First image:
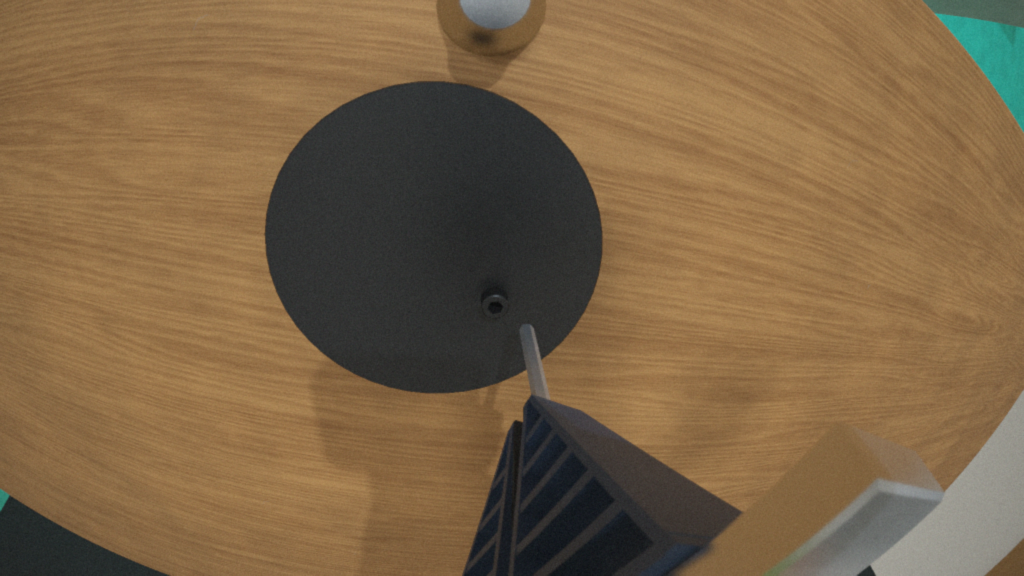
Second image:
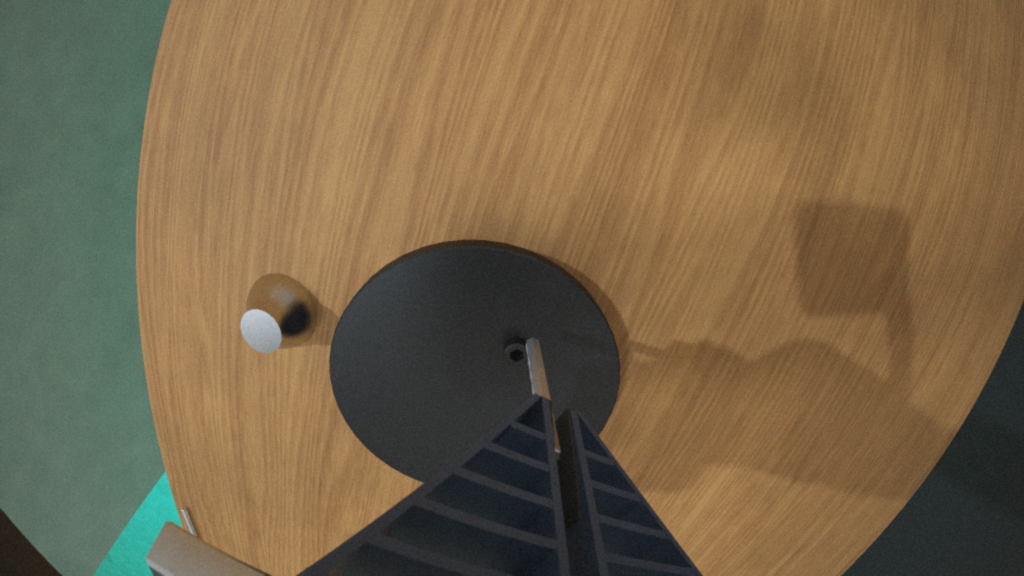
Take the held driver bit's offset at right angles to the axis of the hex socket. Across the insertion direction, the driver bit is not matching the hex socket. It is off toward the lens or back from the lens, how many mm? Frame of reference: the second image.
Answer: Toward the lens, 7 mm.
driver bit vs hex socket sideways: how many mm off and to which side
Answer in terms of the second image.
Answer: 5 mm, right
